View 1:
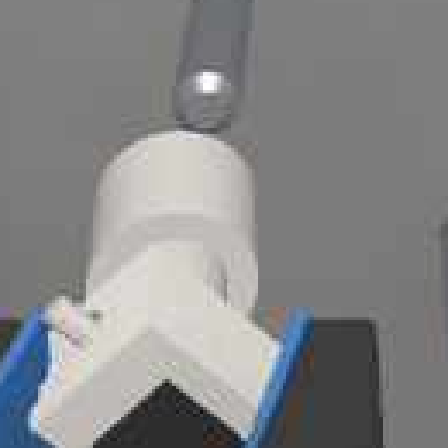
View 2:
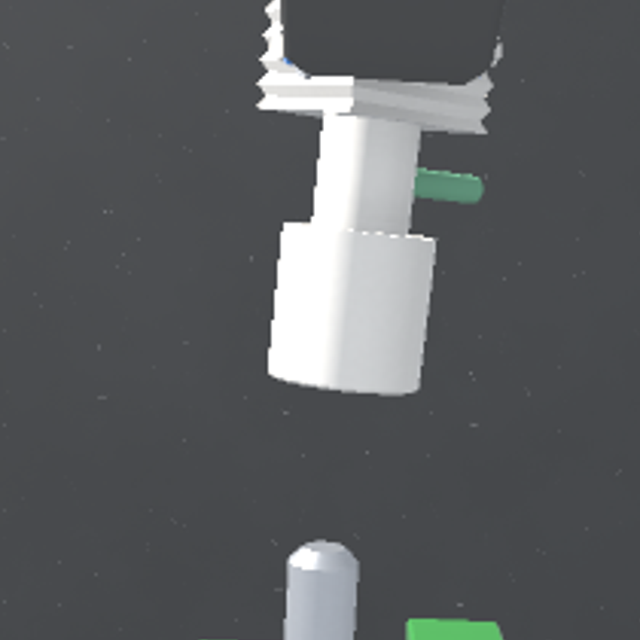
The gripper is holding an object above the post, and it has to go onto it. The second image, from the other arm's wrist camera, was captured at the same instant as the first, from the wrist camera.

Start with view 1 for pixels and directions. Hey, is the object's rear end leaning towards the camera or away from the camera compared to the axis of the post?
away

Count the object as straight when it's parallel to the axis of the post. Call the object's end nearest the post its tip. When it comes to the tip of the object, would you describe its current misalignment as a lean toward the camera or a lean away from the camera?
Toward

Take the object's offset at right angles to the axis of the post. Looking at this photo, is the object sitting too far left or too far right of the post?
It's sitting too far left.

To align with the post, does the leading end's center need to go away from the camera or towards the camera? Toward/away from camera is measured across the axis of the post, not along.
towards

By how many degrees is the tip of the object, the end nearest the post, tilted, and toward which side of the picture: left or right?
4° to the left

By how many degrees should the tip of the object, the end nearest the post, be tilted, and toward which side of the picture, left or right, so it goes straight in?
4° to the right
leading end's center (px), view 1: [176, 198]
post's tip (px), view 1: [205, 110]
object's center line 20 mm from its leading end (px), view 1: [171, 326]
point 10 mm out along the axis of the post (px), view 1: [198, 155]
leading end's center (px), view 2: [343, 382]
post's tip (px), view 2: [324, 547]
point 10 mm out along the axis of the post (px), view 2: [330, 447]
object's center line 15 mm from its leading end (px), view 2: [361, 222]
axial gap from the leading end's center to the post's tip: 16.7 mm
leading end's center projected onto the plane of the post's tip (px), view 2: [333, 552]
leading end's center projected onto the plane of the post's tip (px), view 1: [189, 118]

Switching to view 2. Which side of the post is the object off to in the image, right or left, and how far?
Right, 0.9 mm

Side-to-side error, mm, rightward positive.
0.9 mm

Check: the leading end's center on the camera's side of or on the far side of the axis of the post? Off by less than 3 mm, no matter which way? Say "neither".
neither
